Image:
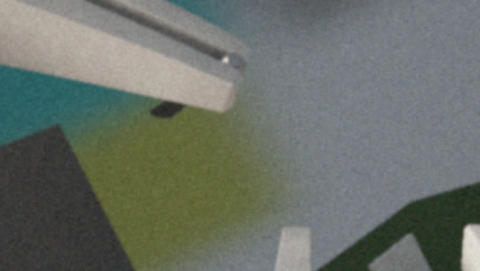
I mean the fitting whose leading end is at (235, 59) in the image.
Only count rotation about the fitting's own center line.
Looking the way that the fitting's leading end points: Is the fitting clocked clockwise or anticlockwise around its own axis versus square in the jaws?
clockwise

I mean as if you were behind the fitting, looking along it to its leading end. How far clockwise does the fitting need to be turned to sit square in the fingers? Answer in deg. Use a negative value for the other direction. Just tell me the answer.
-27
